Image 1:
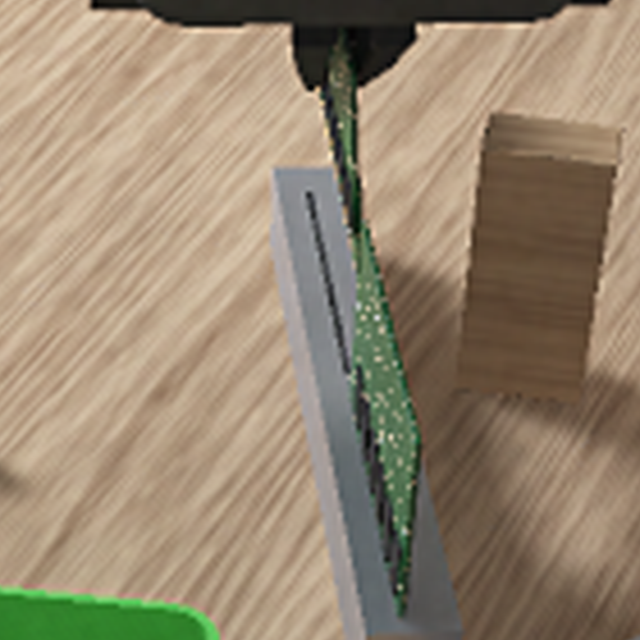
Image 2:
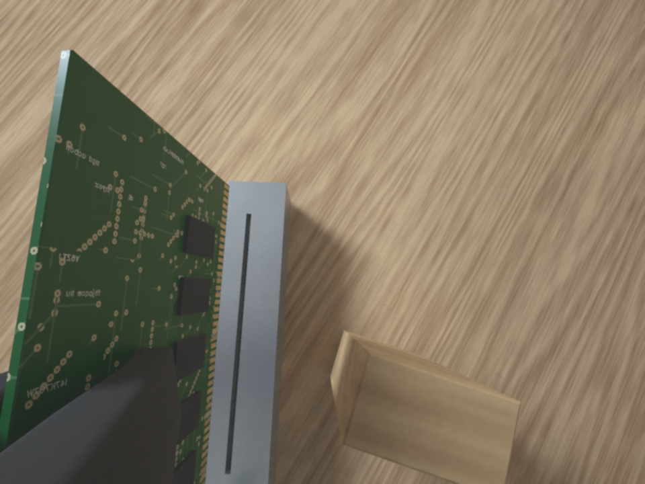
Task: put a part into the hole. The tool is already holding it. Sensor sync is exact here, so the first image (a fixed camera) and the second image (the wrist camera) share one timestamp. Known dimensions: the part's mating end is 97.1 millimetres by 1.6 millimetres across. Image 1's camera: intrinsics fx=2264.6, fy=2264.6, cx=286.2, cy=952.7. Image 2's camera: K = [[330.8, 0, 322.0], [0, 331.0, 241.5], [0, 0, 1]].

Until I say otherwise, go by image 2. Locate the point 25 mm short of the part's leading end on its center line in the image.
(165, 369)

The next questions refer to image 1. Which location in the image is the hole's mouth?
(327, 278)

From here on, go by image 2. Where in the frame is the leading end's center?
(213, 349)

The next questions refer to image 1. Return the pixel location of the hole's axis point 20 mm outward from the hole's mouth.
(331, 216)

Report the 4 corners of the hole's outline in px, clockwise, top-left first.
(306, 194), (313, 194), (351, 370), (344, 370)

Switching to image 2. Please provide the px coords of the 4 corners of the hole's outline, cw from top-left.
(246, 218), (251, 218), (231, 467), (225, 467)

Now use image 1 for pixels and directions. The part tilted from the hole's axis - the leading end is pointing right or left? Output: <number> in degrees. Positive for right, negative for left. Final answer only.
+4.9

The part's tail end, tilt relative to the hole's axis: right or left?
Left

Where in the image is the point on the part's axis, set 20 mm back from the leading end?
(335, 109)

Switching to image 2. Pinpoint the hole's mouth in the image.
(239, 334)

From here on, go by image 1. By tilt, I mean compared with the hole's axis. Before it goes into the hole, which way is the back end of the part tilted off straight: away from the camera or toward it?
The back end is tilted 3.8° toward the camera.

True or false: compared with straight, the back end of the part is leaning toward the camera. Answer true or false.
true

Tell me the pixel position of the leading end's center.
(338, 173)

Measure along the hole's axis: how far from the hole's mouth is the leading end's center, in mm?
34.3 mm

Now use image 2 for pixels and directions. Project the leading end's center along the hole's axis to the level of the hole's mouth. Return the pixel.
(241, 338)

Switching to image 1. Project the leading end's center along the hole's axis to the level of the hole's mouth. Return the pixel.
(331, 281)

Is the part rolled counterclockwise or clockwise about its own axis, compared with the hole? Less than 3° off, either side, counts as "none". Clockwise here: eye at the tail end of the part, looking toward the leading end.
none

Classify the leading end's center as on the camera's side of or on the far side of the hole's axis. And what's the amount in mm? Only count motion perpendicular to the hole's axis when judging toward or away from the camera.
1.4 mm to the camera's side

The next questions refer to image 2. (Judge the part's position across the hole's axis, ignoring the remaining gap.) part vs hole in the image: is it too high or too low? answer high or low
low

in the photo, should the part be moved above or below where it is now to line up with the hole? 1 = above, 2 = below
1

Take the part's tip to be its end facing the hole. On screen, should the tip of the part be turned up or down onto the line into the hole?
down

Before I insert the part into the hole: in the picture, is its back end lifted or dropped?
Dropped
